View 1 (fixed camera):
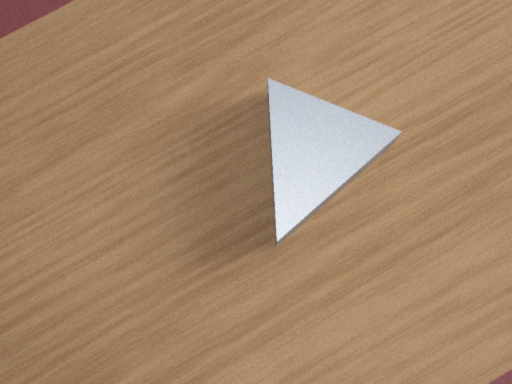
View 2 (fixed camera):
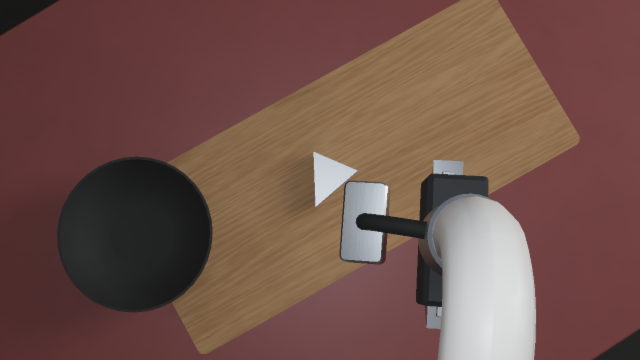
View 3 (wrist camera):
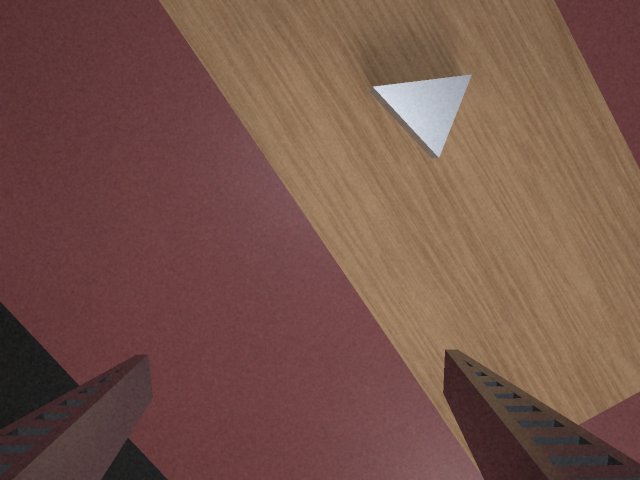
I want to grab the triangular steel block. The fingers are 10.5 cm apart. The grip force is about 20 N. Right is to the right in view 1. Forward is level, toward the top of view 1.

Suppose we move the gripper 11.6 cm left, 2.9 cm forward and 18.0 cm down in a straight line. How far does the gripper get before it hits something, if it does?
About 16.5 cm
